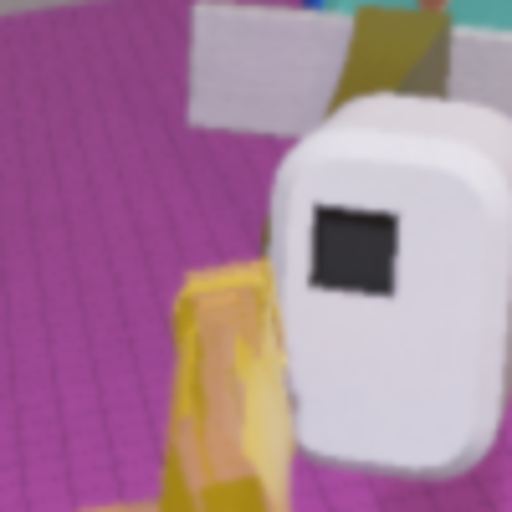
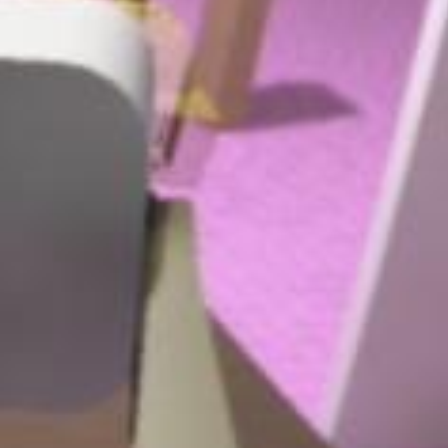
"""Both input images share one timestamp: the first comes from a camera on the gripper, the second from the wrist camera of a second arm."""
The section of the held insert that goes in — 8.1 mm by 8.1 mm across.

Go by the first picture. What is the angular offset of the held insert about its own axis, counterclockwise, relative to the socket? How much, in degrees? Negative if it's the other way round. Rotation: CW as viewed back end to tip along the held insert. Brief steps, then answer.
Across its tip, its midline runs from [198, 310] to [276, 297]
Matched to the socket, that would run from [197, 302] to [277, 305]
So it's rolled about 13° counterclockwise
Answer: 13
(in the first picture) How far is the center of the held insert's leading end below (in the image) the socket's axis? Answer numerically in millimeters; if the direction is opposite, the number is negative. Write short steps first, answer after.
Tip at [237, 303], socket at [353, 251]
Gap along the axis ≈ 2.0 mm
Pushed straight in, it lands at [242, 297]
Its miss has a component of 51.0 px down in the image
Scale that way ≈ 10.05 px/mm
Offset = 51.0 / 10.05 = 5.1 mm
Answer: 5.1
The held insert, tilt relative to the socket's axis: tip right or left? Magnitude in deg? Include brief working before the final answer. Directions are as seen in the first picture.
Tip at [237, 303]
30 mm back along its center line: [232, 427]
If it were straight, that would be at [137, 411]
The difference has a component of 90.3 px right
At about 11.71 px/mm, that's 90.3 / 11.71 = 7.7 mm
Its back end leans asin(7.7 / 30) = 15° that way, so its tip points left
Answer: Left, 15°
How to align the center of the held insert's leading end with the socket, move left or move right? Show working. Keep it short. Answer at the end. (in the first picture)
Tip at [237, 303], socket at [353, 251]
Gap along the axis ≈ 2.0 mm
Pushed straight in, it lands at [242, 297]
Its miss has a component of 112.8 px left
Scale that way ≈ 10.12 px/mm
Offset = 112.8 / 10.12 = 11.1 mm
Answer: Right
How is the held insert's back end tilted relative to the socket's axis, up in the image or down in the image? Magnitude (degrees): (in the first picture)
Down, 2°
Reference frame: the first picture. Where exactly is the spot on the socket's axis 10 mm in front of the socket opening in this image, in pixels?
[329, 280]
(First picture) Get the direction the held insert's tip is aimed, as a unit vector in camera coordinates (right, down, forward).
[-0.13, -0.32, 0.94]
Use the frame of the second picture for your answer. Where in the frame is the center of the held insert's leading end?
[173, 151]
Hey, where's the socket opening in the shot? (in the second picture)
[63, 96]
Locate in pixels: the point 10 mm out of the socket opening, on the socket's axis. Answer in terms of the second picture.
[73, 58]
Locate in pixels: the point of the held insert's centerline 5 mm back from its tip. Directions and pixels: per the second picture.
[161, 131]
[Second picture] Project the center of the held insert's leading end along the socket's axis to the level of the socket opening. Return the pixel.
[172, 160]
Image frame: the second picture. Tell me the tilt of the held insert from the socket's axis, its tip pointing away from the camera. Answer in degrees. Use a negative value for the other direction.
-3
